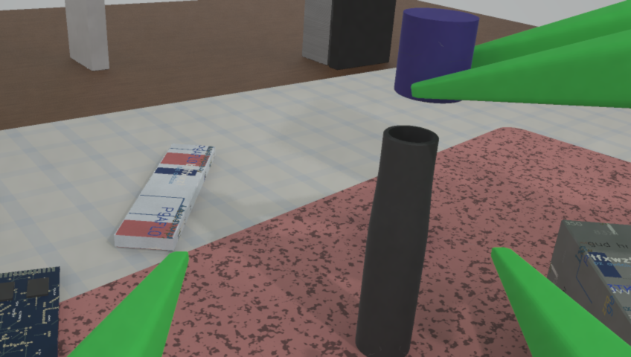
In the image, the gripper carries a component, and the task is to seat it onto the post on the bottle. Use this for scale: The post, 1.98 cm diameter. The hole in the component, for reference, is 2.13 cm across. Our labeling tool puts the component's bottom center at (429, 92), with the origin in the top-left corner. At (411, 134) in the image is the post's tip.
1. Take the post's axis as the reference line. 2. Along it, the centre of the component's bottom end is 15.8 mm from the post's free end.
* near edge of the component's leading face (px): (428, 102)
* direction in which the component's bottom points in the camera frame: [-0.07, 0.91, 0.41]
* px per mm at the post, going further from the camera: 0.9
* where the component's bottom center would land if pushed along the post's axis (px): (423, 135)
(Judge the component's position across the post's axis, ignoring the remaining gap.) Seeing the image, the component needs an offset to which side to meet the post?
The left
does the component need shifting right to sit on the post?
no
